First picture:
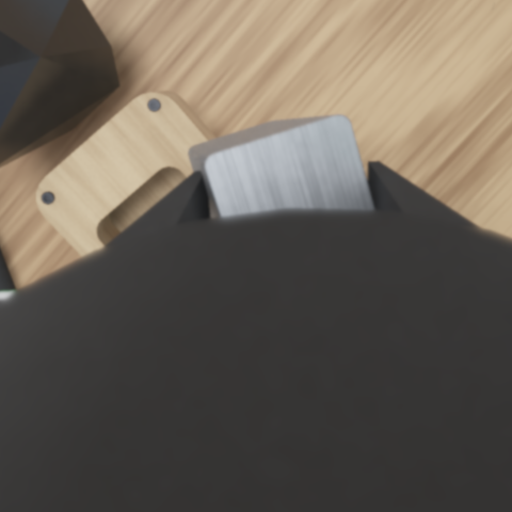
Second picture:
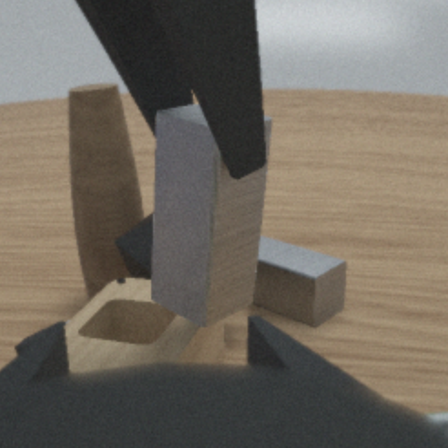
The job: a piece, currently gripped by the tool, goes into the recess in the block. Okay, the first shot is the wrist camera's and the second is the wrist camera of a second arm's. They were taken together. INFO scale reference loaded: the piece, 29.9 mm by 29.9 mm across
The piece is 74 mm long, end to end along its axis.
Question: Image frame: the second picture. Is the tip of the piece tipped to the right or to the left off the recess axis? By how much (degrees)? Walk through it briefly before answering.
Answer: Tip at [201, 300]
50 mm back along its center line: [210, 179]
If it were straight, that would be at [194, 176]
The difference has a component of 15.8 px to the right
At about 2.79 px/mm, that's 15.8 / 2.79 = 5.7 mm
Its rear end leans asin(5.7 / 50) = 7° that way, so its tip points to the left
Answer: 7° left
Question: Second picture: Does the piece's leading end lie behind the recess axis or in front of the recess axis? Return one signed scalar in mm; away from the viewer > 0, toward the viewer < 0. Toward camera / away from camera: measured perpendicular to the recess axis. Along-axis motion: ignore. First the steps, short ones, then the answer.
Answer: The second picture: tip at [201, 300], recess at [130, 320]
The first picture: tip at [247, 180], recess at [166, 235]
Let g be the gap along the axis, d the offset away from the second picture's camera, and s the offset to the right in the second picture
s ≈ 29.7 mm
In the second picture it looks 4.4 mm out along the axis: 0.89 g + 0.46 d - 0.03 s = 4.4
In the first picture it looks 16.7 mm across the axis (right is positive): -1.0 d + 0.06 s = 16.7
Solving: g = 13.7 mm, d = -14.9 mm
Answer: -14.9
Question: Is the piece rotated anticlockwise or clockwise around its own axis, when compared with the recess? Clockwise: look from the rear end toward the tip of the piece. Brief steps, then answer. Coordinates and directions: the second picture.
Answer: Across its tip, its midline runs from [174, 286] to [230, 315]
Matched to the recess, that would run from [166, 292] to [238, 309]
So it's rolled about 23° clockwise
Answer: Clockwise
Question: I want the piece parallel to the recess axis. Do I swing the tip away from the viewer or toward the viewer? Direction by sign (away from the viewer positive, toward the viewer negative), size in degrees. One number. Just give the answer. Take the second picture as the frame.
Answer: -3
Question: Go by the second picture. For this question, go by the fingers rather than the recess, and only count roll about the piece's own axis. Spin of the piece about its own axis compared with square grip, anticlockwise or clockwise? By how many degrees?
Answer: 14° anticlockwise
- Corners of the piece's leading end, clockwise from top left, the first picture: [185, 147], [279, 118], [306, 210], [215, 241]
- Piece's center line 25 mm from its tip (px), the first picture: [259, 186]
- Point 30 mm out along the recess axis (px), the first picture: [157, 259]
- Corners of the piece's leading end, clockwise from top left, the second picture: [148, 298], [199, 275], [255, 303], [204, 329]
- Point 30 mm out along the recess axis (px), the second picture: [122, 254]
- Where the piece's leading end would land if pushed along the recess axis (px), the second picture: [203, 331]
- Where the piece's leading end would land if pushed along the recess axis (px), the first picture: [246, 173]
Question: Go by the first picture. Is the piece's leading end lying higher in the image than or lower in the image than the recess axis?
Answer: Higher
